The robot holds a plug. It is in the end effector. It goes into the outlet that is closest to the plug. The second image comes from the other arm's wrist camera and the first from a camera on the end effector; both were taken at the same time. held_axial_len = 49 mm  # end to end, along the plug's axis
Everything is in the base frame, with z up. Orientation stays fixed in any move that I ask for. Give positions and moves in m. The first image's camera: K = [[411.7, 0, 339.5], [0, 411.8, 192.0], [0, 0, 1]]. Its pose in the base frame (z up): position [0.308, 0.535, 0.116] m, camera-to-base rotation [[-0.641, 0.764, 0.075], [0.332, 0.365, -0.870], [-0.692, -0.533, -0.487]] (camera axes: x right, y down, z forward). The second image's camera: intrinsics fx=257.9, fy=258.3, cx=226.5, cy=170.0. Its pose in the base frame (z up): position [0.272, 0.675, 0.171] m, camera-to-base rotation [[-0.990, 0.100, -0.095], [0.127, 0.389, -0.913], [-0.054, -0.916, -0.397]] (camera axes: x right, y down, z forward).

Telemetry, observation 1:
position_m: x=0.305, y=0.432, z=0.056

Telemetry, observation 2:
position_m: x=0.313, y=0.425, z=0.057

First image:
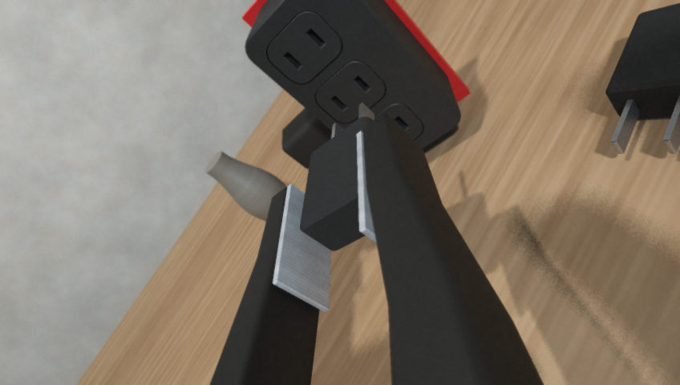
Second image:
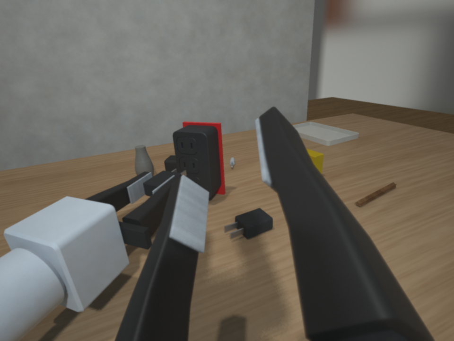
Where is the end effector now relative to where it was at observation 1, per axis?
x=0.008, y=-0.007, z=0.001
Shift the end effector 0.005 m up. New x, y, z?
x=0.313, y=0.425, z=0.062
